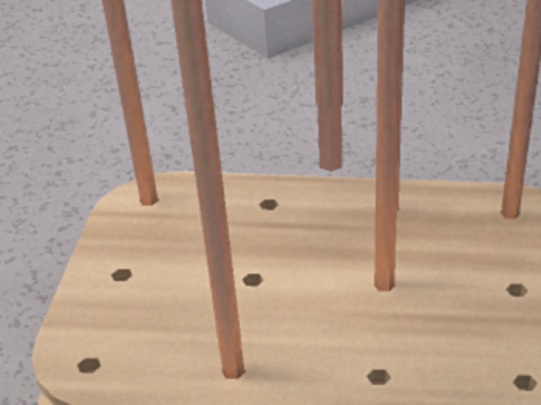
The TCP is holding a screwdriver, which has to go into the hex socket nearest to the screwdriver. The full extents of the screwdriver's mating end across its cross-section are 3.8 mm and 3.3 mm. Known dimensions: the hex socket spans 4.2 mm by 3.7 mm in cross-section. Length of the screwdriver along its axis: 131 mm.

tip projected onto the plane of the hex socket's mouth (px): (335, 359)
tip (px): (331, 165)
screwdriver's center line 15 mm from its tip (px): (328, 68)
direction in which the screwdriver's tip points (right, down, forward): [-0.01, 0.72, 0.70]
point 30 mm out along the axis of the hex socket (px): (381, 232)
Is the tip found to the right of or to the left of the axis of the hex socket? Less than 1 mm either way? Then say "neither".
left
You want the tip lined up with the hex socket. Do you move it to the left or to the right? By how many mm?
right, 7.2 mm
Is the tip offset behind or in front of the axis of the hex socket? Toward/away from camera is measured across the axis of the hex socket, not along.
behind
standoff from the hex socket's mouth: 38.9 mm
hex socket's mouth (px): (378, 376)
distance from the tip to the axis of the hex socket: 8.4 mm
